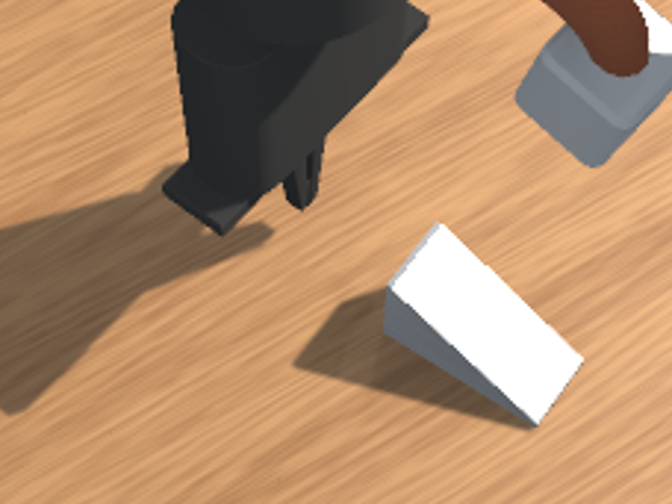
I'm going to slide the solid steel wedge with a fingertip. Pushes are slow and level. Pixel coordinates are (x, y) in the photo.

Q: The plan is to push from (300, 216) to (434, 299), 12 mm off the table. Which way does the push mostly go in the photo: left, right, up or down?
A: right

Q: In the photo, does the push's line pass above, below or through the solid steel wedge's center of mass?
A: Through it

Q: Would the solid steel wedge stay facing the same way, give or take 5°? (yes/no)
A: yes
